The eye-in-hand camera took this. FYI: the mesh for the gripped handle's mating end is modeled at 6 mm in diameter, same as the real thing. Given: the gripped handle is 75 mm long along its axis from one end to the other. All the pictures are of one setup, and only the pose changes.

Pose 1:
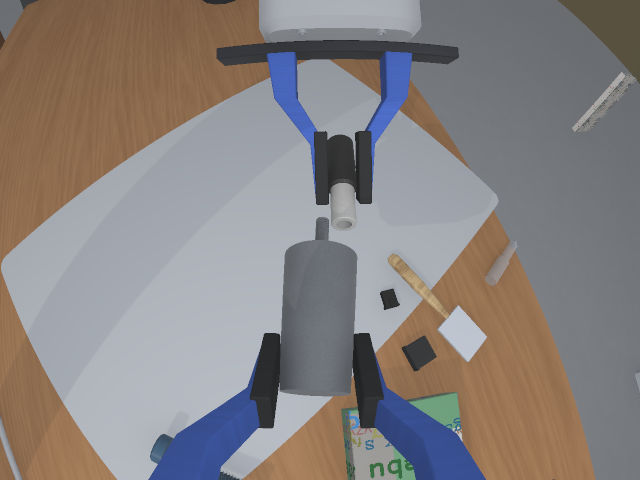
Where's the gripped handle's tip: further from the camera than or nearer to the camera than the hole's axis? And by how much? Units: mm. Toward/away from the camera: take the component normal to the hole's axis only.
Nearer, 6 mm
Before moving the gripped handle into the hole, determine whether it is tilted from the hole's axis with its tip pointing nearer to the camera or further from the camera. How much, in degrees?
0 degrees
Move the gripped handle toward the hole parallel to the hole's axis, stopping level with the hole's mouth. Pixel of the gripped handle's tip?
(322, 218)
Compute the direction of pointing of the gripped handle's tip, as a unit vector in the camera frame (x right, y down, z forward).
[0.04, -0.86, 0.50]
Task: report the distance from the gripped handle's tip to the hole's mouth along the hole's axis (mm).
1 mm

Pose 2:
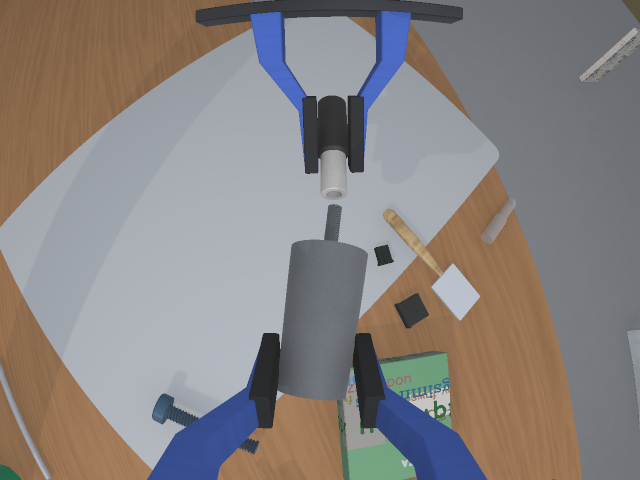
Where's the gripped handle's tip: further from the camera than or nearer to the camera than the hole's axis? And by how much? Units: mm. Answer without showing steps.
Nearer, 9 mm
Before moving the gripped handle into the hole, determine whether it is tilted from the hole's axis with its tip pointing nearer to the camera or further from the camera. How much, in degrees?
Nearer, 2 degrees
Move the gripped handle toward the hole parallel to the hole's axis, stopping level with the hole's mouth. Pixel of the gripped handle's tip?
(334, 185)
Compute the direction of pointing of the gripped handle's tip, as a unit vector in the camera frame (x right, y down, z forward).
[0.13, -0.95, 0.29]
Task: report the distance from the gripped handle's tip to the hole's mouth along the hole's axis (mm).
10 mm

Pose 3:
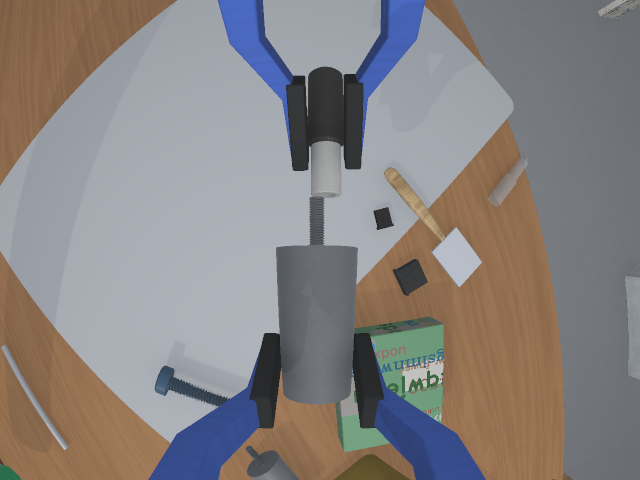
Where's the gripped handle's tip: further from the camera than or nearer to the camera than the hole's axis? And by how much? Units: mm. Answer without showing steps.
Nearer, 3 mm
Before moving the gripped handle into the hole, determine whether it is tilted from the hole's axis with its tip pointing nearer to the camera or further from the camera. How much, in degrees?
Further, 1 degree
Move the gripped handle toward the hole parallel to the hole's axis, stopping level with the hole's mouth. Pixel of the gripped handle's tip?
(316, 193)
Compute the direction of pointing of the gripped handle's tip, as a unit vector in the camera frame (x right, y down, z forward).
[0.00, -1.00, 0.09]
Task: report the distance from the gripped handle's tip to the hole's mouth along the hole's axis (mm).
2 mm

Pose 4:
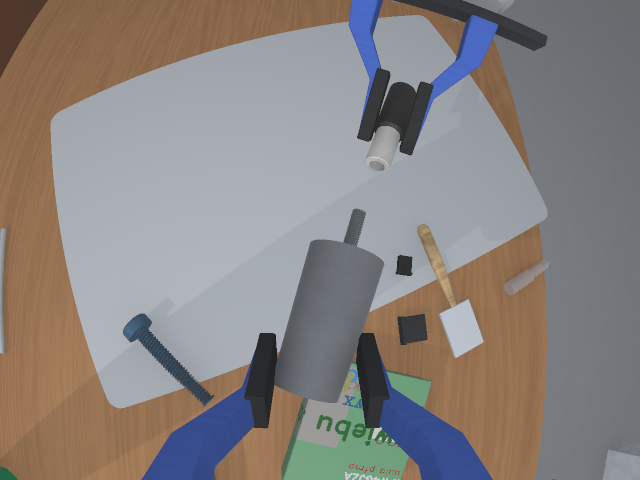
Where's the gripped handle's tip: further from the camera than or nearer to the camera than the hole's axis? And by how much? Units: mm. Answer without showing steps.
Nearer, 1 mm
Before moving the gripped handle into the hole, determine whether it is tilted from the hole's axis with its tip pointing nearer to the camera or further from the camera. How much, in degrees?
Nearer, 6 degrees
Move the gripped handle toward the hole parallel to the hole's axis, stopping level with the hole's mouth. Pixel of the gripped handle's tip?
(376, 164)
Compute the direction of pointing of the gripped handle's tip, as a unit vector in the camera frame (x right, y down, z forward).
[0.29, -0.91, 0.28]
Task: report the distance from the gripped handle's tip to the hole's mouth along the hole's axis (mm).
26 mm
